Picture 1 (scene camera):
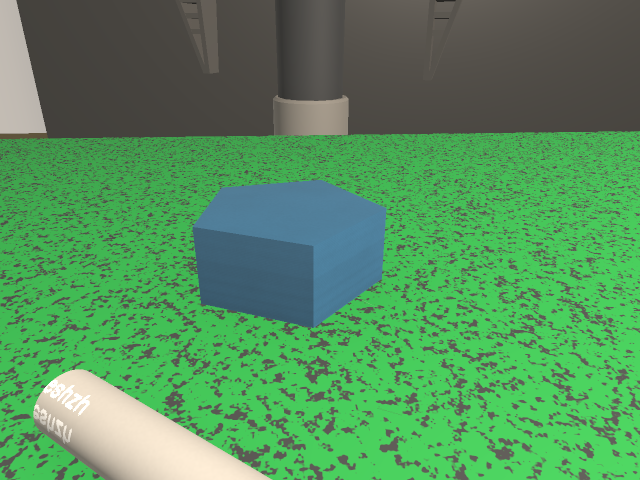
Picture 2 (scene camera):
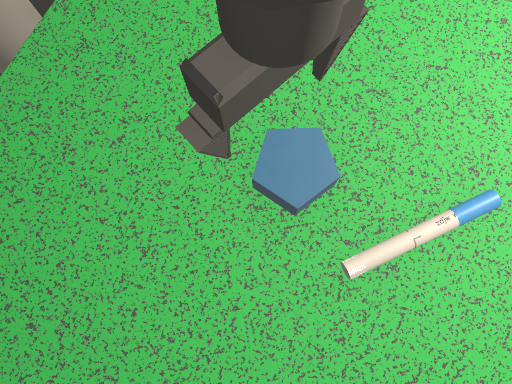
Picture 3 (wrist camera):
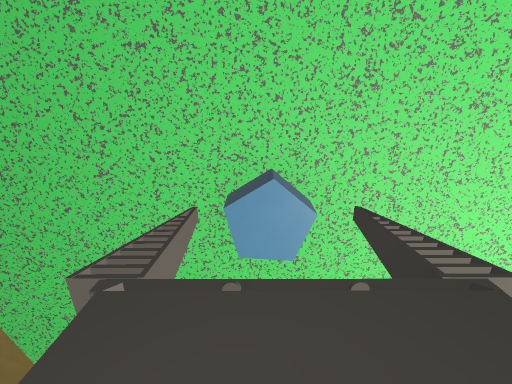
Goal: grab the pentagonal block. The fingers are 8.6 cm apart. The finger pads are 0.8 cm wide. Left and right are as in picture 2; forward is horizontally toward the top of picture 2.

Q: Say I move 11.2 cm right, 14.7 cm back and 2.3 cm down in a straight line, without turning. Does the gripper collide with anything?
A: No
